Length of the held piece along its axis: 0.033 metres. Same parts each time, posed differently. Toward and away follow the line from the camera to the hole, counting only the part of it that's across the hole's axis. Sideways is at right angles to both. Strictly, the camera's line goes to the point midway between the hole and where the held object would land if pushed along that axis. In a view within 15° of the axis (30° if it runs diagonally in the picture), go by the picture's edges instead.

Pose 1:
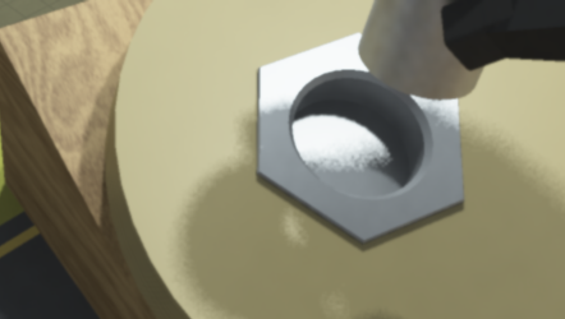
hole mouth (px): [361, 132]

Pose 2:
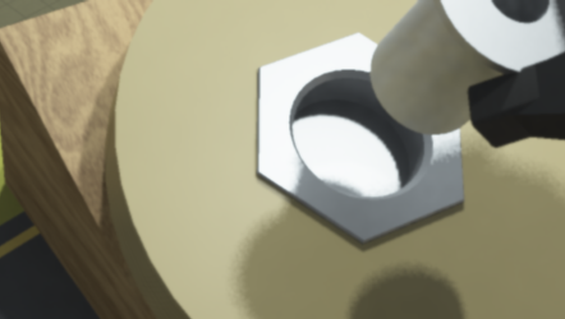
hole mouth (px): [361, 132]

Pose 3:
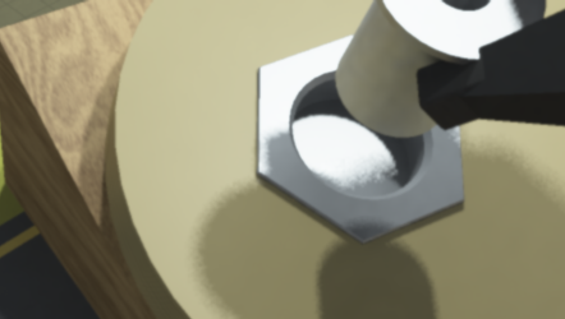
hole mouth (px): [361, 132]

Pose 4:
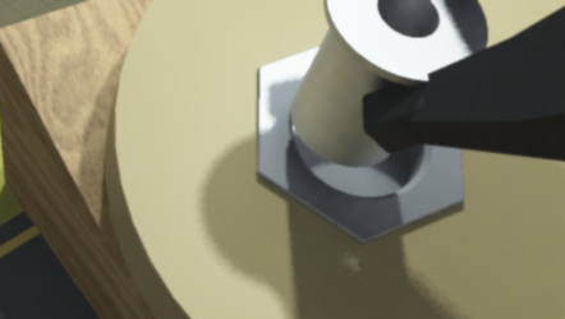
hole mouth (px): [361, 132]

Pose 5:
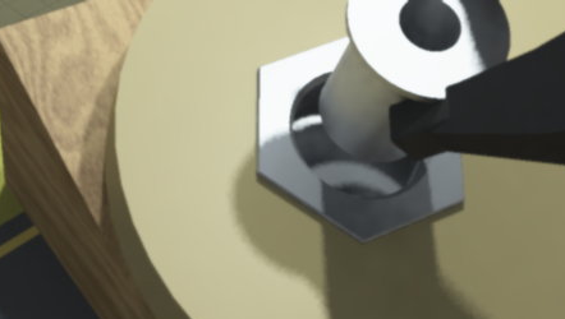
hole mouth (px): [361, 132]

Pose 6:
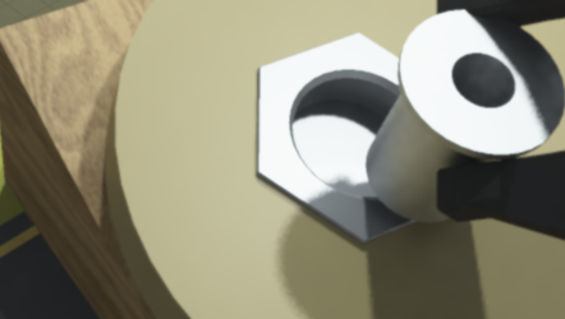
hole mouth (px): [361, 132]
